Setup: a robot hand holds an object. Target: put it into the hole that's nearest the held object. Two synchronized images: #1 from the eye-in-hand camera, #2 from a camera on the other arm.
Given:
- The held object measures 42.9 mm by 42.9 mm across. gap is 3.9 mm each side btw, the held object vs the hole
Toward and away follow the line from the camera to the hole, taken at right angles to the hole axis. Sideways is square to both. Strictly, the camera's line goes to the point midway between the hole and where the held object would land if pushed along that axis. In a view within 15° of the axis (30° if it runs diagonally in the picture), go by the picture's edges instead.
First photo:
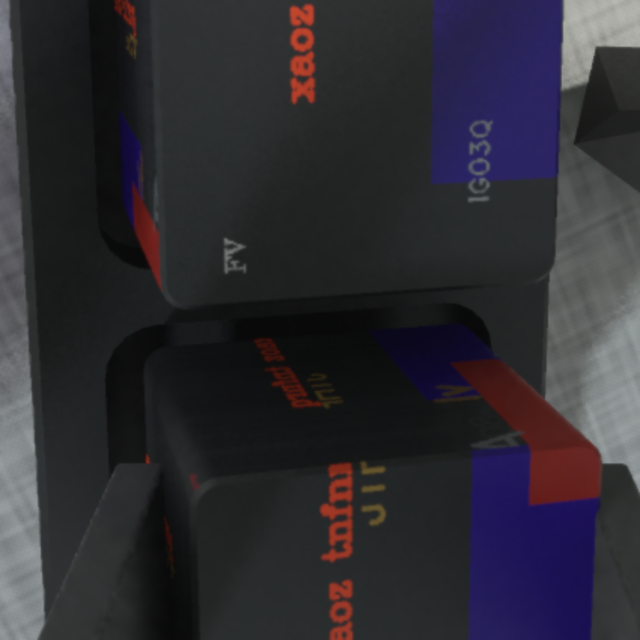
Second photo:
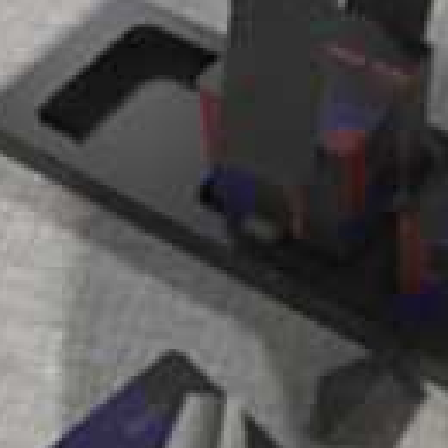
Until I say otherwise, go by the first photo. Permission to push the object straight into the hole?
Yes. It's lined up and straight, so slide it straight in.
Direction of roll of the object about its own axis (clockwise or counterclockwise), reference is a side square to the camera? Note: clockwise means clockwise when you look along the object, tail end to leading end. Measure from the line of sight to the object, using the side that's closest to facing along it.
clockwise
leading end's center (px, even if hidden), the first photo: (314, 491)
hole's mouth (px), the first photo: (306, 498)
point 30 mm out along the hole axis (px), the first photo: (363, 607)
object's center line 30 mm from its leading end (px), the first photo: (374, 600)
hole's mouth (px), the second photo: (317, 175)
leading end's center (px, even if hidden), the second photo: (321, 174)
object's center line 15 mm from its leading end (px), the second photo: (320, 138)
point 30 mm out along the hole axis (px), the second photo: (313, 99)
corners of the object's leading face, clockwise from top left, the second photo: (299, 99), (425, 155), (346, 261), (213, 194)
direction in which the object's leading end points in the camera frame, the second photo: [-0.01, 0.64, 0.77]
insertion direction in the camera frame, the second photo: [-0.01, 0.64, 0.77]
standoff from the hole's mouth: 2.2 mm
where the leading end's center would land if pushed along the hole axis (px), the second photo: (321, 179)
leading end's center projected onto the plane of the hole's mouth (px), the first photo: (310, 484)
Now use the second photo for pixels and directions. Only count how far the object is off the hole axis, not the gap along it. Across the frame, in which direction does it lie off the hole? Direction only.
right
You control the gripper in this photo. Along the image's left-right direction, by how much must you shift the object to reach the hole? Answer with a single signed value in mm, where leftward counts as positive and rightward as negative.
+1.2 mm
